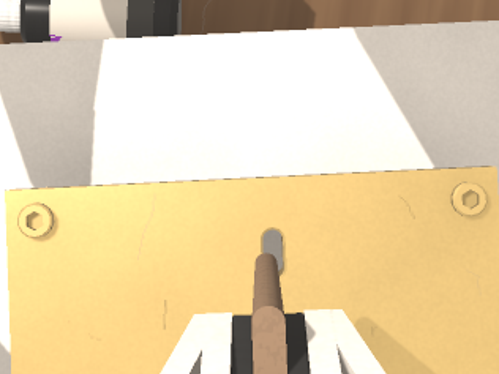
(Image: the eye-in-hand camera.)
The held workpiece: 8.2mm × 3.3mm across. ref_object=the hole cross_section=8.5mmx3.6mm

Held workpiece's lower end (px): (266, 281)
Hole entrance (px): (273, 253)
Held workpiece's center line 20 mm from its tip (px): (267, 304)
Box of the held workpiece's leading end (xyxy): [255, 253, 278, 309]
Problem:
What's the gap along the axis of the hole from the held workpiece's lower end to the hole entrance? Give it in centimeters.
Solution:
Hard to tell when looking along the axis: probably 2.6 to 4.3 cm. A look from the side would help.
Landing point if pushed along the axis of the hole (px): (261, 257)
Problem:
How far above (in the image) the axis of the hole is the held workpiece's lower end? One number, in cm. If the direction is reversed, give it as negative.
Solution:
-0.1
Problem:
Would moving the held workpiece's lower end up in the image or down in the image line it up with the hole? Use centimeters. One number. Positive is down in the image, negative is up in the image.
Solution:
-0.1
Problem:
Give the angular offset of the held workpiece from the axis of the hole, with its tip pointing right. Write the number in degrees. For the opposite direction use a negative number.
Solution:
1
